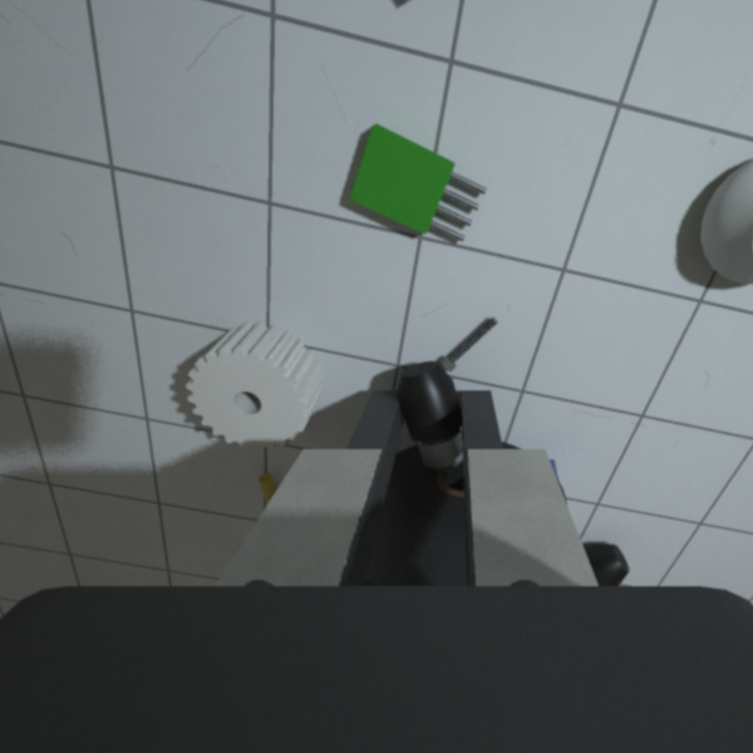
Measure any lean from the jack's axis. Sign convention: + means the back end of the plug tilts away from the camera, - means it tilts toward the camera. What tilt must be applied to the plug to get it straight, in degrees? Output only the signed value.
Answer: -10
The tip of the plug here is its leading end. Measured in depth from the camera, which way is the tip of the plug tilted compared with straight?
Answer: Toward the camera
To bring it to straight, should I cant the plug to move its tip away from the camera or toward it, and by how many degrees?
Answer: Tip away from the camera, 10°
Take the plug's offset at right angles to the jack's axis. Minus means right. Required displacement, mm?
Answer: -6.5 mm
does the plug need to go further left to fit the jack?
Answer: no
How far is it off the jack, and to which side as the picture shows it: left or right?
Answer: 6.5 mm to the left
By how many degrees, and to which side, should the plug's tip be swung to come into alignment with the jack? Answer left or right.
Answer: 8 degrees, left
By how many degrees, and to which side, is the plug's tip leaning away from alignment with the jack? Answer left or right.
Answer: 8 degrees, right
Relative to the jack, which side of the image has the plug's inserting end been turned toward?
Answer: Right
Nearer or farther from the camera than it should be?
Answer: farther
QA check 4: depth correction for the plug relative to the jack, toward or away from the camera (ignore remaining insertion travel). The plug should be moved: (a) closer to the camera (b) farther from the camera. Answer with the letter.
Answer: a
